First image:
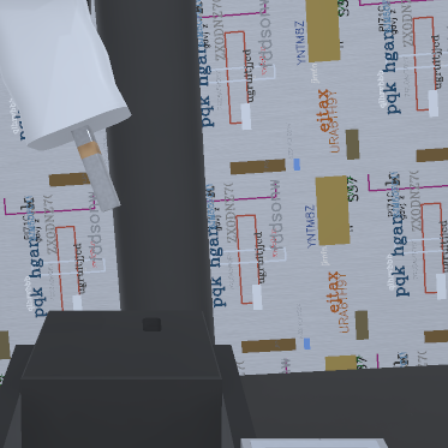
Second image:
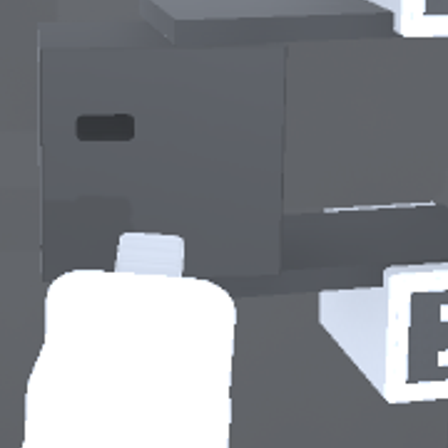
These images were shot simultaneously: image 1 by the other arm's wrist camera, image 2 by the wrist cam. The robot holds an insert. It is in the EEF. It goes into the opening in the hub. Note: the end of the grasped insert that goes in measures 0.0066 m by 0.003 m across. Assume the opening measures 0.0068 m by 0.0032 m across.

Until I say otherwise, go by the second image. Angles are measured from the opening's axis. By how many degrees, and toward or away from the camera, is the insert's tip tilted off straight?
19 degrees, toward the camera.
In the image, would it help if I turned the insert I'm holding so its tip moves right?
No
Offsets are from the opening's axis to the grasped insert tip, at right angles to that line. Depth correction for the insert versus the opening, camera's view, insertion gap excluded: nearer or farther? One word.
nearer
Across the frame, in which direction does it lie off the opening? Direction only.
right
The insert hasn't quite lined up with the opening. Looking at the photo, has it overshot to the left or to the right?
It has overshot to the right.
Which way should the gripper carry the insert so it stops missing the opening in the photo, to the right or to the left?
It should carry it to the left.
